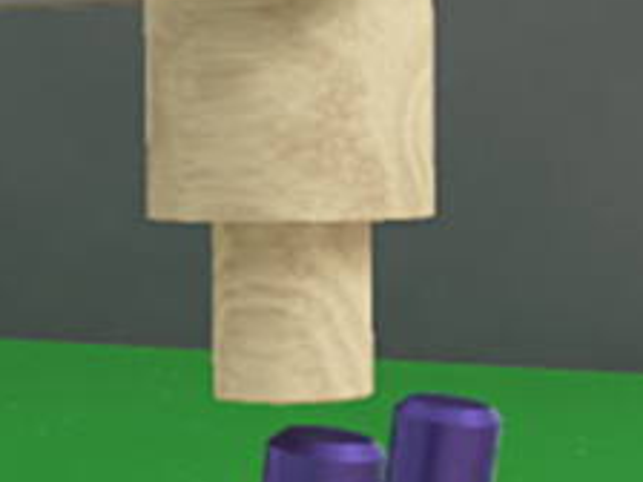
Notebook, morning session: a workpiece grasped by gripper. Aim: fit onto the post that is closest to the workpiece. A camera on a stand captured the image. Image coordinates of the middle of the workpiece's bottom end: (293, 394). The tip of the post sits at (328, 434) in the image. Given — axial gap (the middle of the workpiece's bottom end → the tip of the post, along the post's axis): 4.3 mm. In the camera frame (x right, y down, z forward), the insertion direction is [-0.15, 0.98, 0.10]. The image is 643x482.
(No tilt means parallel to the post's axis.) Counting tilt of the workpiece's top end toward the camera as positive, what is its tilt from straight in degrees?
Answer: -4.1°

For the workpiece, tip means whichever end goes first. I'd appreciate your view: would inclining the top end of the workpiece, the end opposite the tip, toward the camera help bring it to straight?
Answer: Yes

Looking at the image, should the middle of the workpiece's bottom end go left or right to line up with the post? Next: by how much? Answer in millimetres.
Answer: 5.3 mm right

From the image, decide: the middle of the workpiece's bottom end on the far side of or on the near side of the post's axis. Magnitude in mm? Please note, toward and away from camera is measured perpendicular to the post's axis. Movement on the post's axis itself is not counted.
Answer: 2.2 mm to the far side
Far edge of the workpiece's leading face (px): (296, 386)
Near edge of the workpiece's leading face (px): (291, 402)
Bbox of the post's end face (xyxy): [282, 424, 374, 444]
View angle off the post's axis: 79.4°
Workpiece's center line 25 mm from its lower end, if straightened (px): (319, 209)
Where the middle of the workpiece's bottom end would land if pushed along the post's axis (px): (289, 426)
